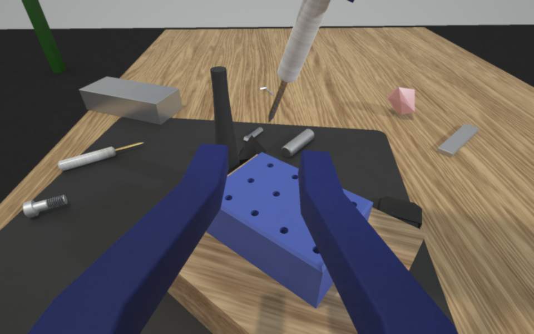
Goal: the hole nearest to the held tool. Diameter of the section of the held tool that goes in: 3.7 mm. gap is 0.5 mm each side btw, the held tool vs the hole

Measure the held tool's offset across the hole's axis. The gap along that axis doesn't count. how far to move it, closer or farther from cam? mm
closer, 2 mm
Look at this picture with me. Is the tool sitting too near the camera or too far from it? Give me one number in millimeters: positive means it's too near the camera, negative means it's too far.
-2 mm
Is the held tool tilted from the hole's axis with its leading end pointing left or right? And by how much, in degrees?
left, 16°
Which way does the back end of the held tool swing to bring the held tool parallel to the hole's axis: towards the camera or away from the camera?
away
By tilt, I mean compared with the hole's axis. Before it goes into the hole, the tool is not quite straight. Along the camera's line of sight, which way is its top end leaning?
Toward the camera
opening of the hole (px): [270, 165]
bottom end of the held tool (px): [268, 122]
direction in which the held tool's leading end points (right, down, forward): [-0.27, 0.60, 0.75]
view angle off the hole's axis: 53°
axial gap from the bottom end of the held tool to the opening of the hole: 33 mm
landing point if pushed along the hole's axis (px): [268, 163]
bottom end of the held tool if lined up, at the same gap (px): [270, 124]
